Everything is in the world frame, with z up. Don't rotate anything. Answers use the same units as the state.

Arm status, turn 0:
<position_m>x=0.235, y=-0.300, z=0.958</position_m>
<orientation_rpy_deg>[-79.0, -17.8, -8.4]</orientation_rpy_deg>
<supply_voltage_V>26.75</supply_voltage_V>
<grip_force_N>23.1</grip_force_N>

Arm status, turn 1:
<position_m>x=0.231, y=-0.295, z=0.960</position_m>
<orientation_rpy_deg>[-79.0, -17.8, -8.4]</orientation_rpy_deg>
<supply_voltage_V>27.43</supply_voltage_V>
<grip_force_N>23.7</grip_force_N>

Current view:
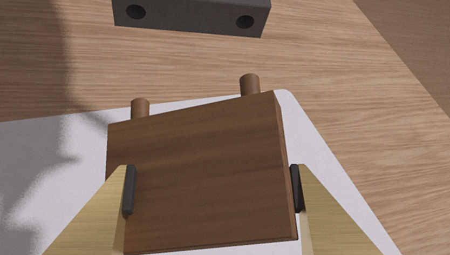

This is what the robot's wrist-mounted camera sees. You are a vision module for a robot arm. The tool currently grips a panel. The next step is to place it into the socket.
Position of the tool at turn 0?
x=0.235, y=-0.300, z=0.958
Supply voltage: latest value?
27.43 V
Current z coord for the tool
0.960 m
